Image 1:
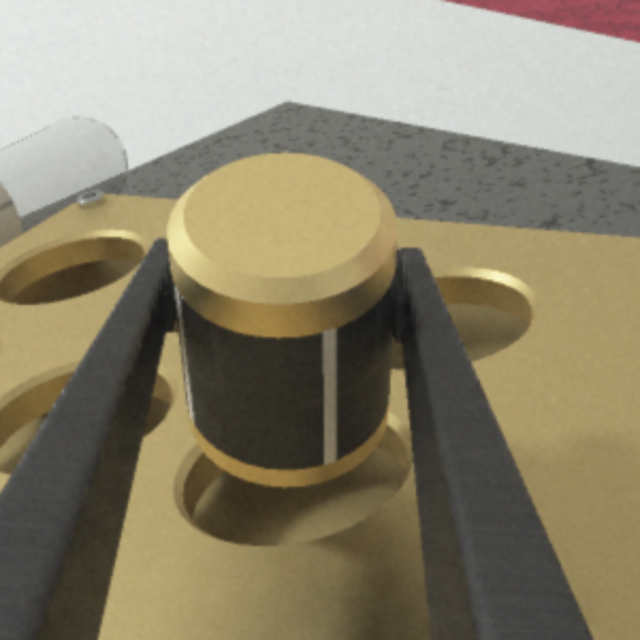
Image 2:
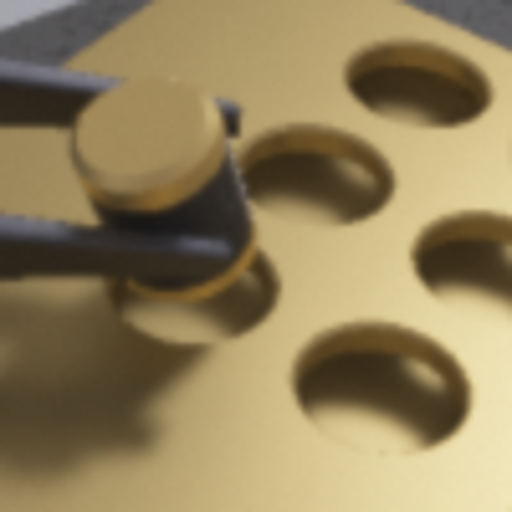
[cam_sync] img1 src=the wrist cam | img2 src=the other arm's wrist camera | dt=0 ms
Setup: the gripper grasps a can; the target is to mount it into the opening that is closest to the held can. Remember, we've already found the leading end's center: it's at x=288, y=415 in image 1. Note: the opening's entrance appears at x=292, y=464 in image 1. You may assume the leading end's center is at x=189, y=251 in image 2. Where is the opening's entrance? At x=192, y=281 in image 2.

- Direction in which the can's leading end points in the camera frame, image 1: [0.04, 0.77, 0.63]
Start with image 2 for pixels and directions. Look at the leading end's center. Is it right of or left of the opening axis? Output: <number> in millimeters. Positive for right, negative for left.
-1
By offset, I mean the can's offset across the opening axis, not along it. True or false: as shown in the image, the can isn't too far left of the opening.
False
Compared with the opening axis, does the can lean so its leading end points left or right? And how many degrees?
16° right
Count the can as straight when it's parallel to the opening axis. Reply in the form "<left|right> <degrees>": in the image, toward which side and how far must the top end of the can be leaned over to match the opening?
right 16
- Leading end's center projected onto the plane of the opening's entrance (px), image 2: x=187, y=284
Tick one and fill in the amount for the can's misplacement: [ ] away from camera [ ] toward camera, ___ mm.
Toward camera, 1 mm
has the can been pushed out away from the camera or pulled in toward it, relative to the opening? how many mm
pulled in toward the camera, 1 mm
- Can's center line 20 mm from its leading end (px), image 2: x=162, y=182
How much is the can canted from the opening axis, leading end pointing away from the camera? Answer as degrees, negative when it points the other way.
10
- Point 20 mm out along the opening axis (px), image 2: x=198, y=201
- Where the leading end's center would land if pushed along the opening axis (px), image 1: x=300, y=467
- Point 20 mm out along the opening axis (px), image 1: x=263, y=339
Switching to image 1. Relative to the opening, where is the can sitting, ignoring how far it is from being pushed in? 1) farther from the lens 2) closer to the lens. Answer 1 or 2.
2
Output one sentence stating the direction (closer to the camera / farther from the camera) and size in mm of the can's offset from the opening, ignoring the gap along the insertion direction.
The can is 1 mm closer to the camera.
